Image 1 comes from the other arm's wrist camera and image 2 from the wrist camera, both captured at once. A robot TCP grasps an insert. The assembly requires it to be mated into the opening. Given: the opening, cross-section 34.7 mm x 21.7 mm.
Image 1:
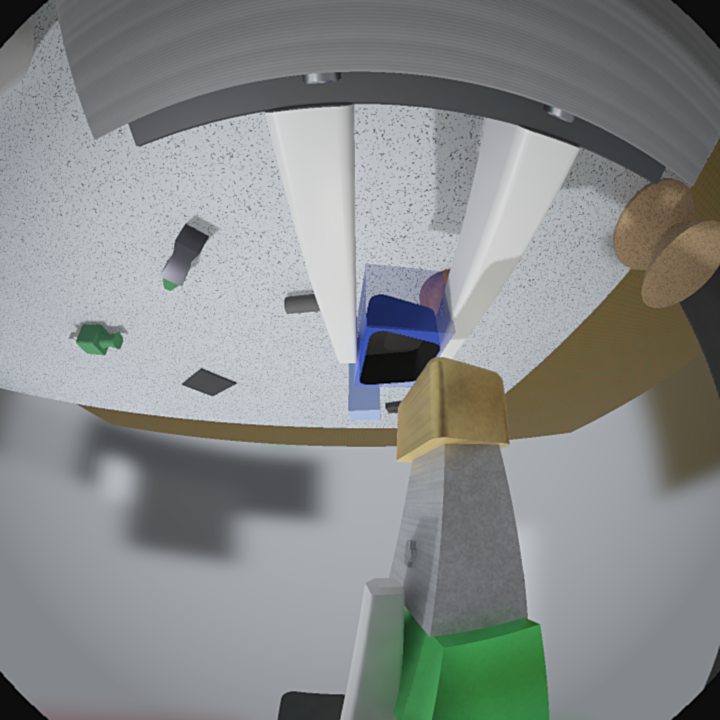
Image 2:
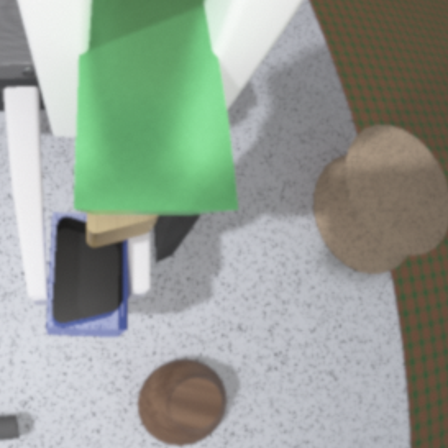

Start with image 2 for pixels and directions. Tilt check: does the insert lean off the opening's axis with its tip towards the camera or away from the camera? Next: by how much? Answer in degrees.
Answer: Away, 3.0 degrees

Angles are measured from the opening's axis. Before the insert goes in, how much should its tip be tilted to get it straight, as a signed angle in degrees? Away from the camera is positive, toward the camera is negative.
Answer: -3.0°

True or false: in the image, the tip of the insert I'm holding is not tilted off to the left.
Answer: True

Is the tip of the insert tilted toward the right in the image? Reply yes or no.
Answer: yes

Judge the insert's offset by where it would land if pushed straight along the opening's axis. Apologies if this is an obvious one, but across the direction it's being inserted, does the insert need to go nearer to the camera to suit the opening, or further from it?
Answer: nearer

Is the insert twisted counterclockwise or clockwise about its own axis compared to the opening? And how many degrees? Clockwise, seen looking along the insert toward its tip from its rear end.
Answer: 0.0 degrees

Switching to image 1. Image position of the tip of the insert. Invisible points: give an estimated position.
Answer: [448, 388]

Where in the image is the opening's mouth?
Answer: [398, 363]

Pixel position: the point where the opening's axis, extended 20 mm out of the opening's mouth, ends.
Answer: [401, 425]

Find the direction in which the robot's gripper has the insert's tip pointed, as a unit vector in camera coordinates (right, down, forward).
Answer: [0.07, -0.89, 0.45]

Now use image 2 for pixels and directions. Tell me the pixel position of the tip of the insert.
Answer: [120, 195]

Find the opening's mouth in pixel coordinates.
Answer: [88, 269]

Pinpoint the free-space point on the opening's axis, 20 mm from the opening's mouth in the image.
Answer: [94, 251]

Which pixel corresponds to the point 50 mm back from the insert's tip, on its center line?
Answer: [136, 109]

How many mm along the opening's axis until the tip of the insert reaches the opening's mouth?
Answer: 16.3 mm

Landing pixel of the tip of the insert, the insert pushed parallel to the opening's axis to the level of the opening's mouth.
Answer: [113, 214]

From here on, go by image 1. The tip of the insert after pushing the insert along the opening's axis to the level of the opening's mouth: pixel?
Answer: [440, 332]
